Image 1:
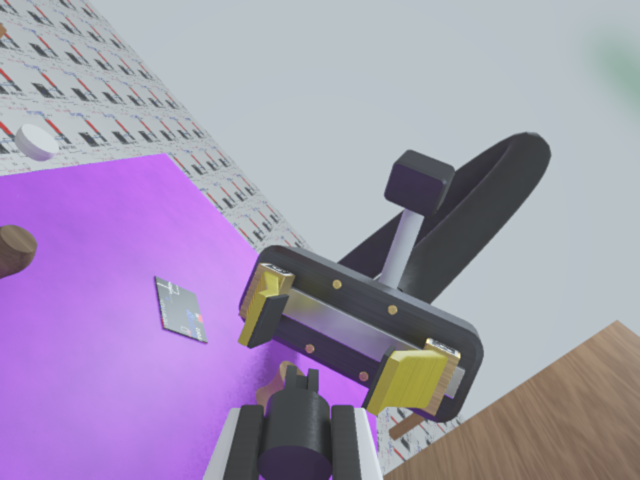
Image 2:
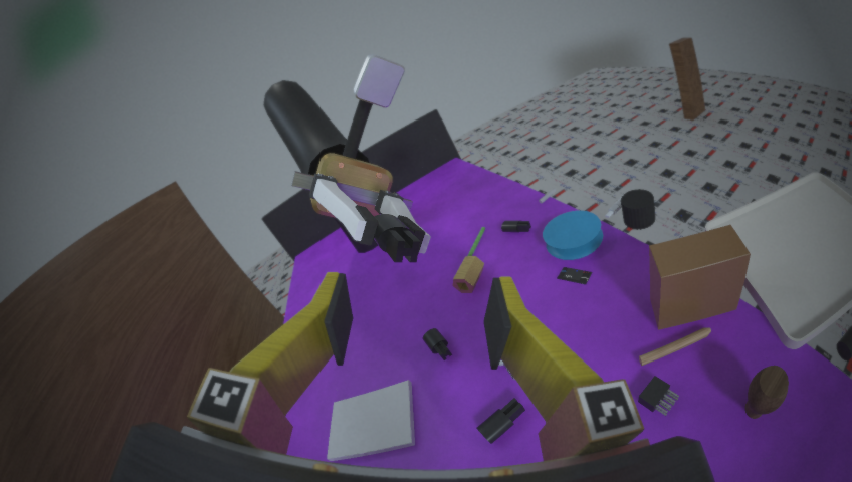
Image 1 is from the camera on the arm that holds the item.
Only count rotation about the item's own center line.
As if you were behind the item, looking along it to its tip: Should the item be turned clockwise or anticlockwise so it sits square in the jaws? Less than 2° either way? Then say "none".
anticlockwise

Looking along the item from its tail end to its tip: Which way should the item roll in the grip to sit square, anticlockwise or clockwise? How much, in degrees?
10° anticlockwise

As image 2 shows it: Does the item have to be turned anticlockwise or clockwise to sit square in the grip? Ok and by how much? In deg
10° clockwise

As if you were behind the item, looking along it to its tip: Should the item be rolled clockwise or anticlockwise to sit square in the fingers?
anticlockwise
